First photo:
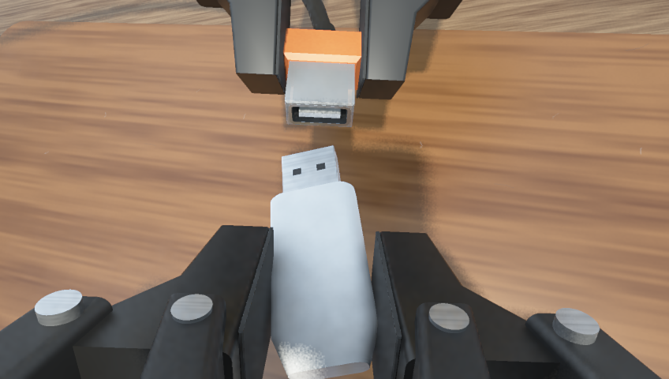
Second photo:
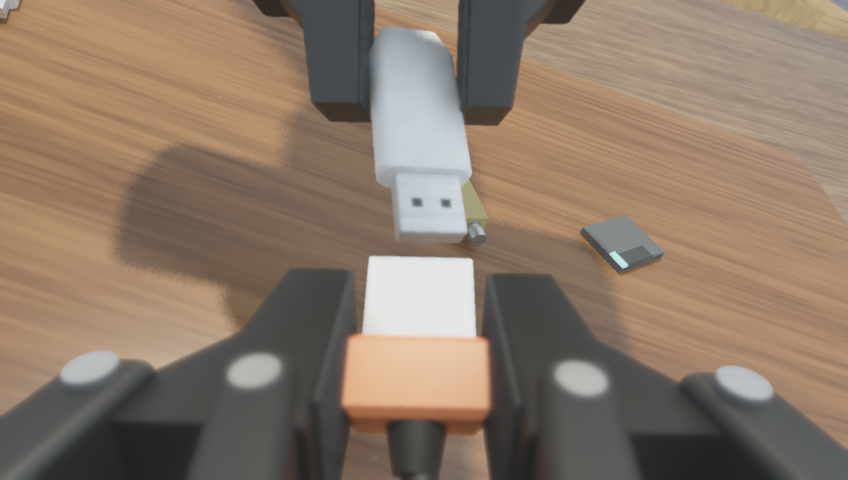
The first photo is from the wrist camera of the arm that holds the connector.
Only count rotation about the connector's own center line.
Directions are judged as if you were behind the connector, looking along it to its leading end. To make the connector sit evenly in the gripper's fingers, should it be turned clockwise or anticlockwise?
clockwise

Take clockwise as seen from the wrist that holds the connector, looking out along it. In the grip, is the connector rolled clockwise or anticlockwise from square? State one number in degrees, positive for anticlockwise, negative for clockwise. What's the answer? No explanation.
13.8

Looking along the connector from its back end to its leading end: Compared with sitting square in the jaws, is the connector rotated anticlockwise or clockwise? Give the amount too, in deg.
anticlockwise, 13.8°

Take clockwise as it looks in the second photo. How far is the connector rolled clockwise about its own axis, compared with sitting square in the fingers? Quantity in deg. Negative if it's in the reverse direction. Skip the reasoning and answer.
13.8
